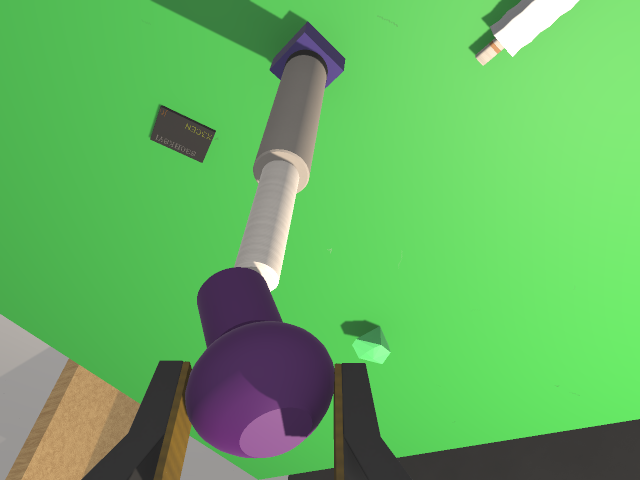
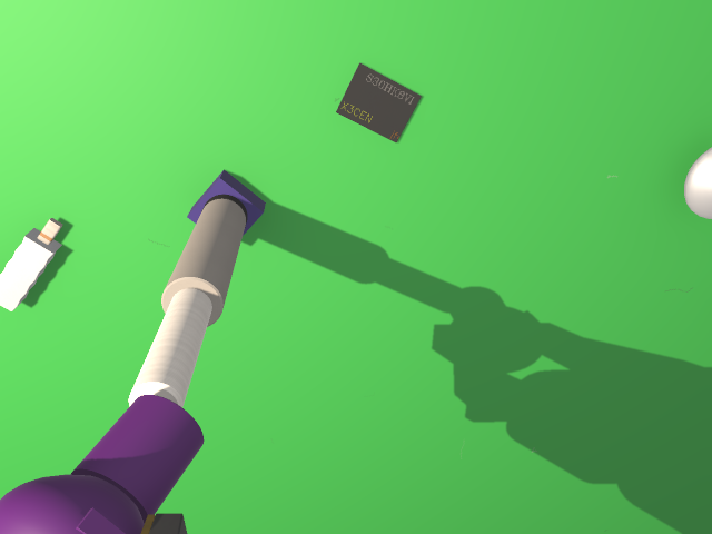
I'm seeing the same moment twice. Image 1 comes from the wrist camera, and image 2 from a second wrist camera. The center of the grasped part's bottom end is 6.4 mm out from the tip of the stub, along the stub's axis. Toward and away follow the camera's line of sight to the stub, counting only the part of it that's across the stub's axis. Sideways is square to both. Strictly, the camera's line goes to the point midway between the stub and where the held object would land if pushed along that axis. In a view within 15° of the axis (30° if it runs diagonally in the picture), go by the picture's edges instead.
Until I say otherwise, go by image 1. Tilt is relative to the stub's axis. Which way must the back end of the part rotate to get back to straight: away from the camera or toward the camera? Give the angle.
Away from the camera, 15.8°
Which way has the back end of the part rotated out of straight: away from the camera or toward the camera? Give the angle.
Toward the camera, 15.8°
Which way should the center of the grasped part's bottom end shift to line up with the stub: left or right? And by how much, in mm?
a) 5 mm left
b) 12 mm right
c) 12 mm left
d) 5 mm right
d
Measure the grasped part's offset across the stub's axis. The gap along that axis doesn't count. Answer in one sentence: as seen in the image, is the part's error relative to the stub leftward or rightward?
Its error is leftward.
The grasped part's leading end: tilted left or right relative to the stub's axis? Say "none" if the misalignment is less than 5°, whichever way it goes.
Left
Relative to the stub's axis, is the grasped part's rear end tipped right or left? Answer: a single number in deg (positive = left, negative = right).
-21.0
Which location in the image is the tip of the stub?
(254, 280)
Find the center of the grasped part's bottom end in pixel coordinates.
(233, 295)
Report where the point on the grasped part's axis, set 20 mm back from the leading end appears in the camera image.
(249, 346)
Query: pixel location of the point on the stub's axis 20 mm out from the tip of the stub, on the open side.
(240, 339)
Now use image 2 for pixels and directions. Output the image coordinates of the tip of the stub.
(155, 405)
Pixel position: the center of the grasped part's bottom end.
(169, 423)
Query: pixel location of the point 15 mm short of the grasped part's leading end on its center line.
(129, 474)
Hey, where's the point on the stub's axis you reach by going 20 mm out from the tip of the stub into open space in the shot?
(132, 465)
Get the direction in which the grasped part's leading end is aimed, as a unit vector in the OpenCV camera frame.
[0.34, -0.55, 0.76]
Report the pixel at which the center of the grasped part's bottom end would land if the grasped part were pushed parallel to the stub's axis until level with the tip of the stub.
(174, 405)
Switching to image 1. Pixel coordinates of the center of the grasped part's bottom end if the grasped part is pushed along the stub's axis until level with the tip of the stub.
(237, 278)
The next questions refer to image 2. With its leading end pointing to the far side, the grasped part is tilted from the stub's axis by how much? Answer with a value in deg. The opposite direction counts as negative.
-18.5
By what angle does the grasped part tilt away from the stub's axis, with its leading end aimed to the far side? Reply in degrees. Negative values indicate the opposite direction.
-18.5
